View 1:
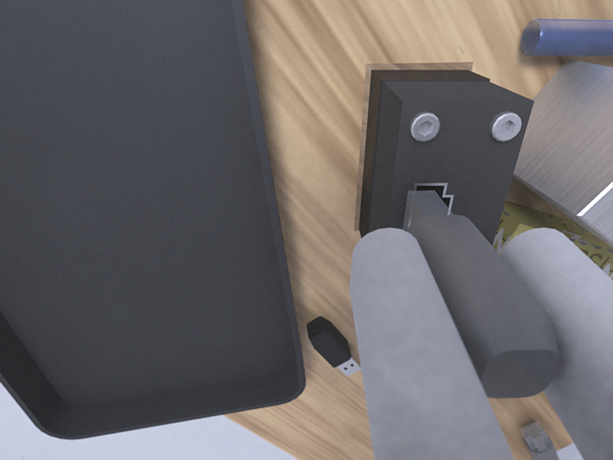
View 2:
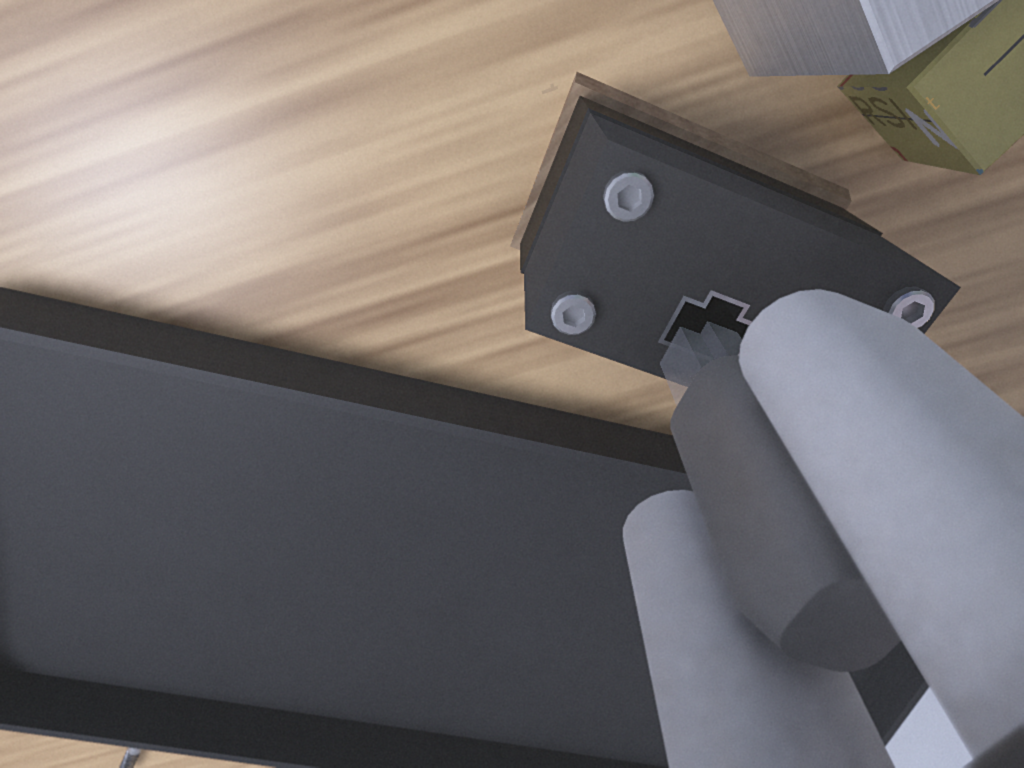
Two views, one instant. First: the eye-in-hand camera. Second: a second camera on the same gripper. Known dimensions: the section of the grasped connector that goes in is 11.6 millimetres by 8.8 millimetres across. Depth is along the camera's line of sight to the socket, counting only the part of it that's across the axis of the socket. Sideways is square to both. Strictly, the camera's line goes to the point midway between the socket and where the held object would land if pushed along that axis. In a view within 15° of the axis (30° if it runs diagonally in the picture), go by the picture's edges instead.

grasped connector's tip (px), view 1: (417, 211)
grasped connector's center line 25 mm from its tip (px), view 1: (453, 268)
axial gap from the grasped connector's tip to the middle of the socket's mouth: 2.3 mm
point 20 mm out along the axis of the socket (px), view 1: (453, 249)
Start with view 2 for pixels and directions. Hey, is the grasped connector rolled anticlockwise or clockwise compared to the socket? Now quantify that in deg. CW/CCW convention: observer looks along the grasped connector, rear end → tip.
0°
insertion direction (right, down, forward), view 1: [-0.01, -0.51, 0.86]
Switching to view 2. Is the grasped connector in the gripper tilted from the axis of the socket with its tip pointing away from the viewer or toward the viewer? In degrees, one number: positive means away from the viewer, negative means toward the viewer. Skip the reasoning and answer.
1
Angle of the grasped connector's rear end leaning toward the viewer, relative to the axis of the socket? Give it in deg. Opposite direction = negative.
1
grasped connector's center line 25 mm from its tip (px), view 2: (754, 452)
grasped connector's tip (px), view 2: (703, 357)
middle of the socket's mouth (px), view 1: (426, 206)
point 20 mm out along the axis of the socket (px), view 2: (749, 403)
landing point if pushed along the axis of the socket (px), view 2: (699, 349)
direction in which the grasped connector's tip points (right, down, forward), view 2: [0.02, -0.49, 0.87]
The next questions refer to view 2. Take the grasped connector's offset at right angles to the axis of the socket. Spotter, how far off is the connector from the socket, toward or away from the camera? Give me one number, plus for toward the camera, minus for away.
-1.8 mm
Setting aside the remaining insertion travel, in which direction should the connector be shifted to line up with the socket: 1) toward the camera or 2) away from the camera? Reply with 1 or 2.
1
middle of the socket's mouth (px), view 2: (709, 333)
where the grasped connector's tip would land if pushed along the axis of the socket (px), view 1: (415, 207)
